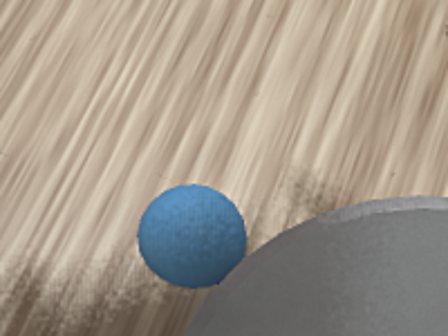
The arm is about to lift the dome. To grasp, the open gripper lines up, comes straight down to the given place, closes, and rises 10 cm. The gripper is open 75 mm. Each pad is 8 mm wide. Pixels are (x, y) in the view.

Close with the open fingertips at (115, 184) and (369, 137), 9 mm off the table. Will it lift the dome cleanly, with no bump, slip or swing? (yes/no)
no
